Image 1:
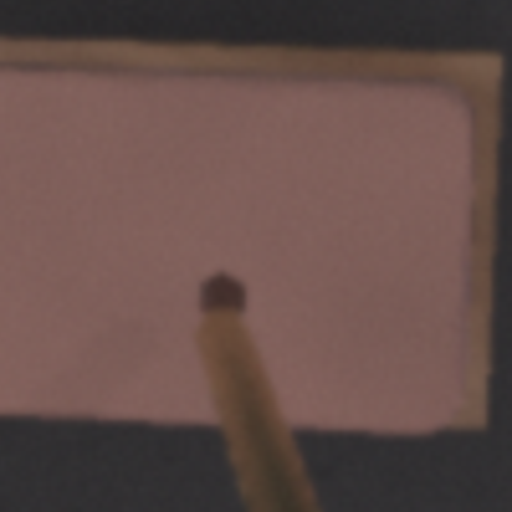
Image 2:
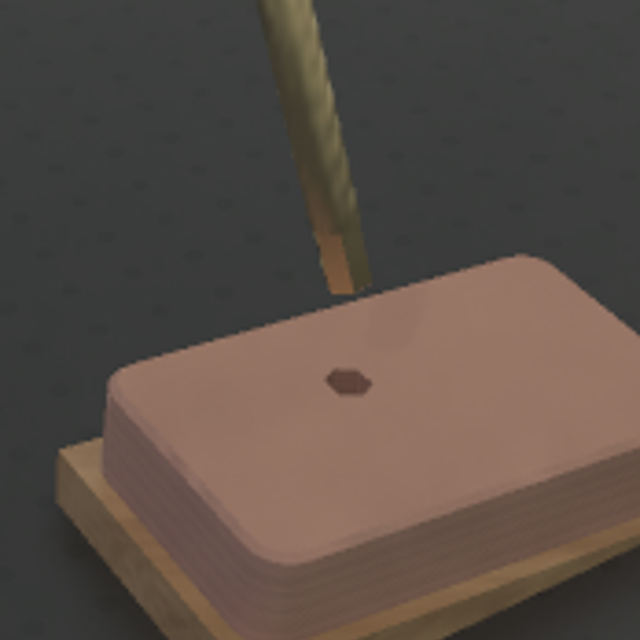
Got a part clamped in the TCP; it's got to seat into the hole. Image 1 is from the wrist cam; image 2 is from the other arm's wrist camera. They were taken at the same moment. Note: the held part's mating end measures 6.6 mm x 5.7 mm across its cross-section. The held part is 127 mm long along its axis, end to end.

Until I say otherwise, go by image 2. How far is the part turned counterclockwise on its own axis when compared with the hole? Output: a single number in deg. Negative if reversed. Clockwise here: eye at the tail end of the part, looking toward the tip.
-24

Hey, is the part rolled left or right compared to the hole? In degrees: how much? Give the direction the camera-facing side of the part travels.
Left, 24 degrees

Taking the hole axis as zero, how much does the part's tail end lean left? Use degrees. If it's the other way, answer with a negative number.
19

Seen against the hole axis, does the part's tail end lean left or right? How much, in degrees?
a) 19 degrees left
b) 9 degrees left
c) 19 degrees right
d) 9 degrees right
a

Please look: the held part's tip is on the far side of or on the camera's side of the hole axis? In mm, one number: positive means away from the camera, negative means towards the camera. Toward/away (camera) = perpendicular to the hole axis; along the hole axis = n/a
-1.4

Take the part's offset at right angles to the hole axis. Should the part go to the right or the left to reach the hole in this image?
The right
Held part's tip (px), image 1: [221, 331]
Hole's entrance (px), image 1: [221, 297]
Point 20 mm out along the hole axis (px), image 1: [194, 331]
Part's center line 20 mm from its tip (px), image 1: [246, 403]
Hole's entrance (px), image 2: [348, 382]
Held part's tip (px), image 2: [349, 282]
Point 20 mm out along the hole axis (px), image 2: [371, 261]
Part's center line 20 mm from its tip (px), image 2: [319, 155]
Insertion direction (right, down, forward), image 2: [-0.08, 0.79, 0.61]
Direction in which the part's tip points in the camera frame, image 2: [0.26, 0.77, 0.58]
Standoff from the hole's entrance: 17.0 mm
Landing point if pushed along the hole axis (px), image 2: [330, 384]
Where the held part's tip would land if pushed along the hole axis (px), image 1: [242, 302]

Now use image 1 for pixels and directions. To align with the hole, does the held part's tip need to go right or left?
Left

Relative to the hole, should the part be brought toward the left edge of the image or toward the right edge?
It should be brought toward the left edge.

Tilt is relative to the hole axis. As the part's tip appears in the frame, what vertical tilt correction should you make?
Tip tilted down

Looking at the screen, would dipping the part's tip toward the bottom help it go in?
Yes
